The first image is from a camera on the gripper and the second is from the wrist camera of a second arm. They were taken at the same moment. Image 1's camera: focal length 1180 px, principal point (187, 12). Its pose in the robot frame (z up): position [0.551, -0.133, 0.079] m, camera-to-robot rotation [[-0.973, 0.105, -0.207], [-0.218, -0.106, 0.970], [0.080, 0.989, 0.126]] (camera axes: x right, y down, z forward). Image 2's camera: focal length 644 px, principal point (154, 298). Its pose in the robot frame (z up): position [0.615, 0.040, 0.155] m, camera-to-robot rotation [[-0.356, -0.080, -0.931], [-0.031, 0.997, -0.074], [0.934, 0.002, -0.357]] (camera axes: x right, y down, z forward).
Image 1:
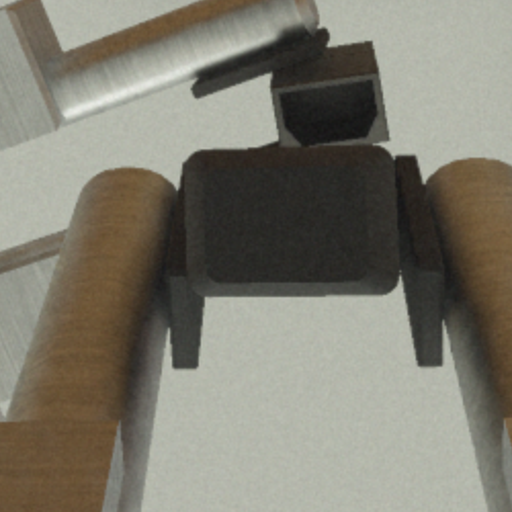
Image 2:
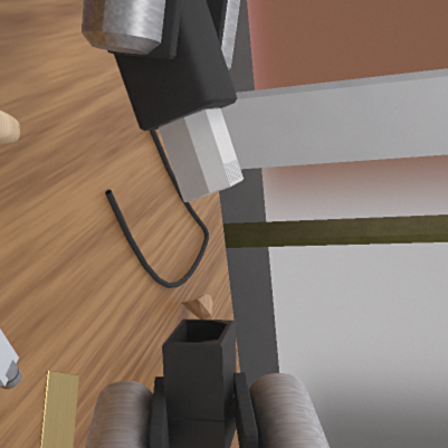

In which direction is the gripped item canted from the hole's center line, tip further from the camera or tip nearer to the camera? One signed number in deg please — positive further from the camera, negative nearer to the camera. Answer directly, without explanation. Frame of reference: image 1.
17.0
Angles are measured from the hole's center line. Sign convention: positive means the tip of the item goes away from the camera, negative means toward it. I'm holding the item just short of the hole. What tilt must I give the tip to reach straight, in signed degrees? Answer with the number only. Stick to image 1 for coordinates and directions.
-17.0
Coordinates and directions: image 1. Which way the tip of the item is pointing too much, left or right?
It points too much to the right.
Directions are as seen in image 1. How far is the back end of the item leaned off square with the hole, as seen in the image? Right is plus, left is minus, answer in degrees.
-2.8°
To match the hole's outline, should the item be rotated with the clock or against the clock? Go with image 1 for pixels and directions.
against
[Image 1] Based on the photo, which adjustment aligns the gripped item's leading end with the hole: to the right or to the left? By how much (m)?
0.0020 m right
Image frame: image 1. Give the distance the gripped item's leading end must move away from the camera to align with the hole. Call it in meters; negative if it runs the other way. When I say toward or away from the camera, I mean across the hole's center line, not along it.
-0.0047
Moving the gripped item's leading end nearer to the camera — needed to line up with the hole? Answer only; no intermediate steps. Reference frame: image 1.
yes
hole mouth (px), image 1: (329, 114)
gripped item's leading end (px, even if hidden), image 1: (317, 202)
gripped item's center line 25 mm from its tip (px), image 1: (305, 210)
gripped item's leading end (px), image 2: (216, 190)
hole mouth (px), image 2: (200, 330)
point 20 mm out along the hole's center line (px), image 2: (196, 229)
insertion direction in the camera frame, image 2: [0.05, 0.97, 0.25]
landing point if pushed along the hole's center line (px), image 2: (220, 335)
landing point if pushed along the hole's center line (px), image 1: (317, 144)
